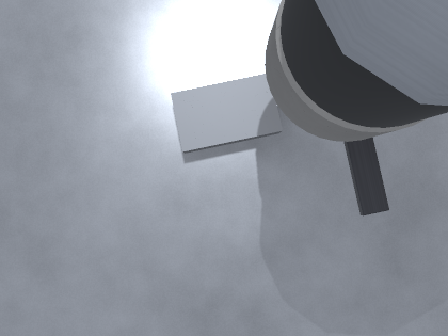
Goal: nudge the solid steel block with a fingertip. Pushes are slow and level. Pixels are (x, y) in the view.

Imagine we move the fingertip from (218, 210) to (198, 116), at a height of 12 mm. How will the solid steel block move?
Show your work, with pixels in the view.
In the view, it goes mostly up.
The center of mass is at (226, 114).
The push's line passes left of the center of mass.
Pushing up, left of the center of mass, turns it clockwise.
Answer: It slides, and turns clockwise by about 35° (seen from above).
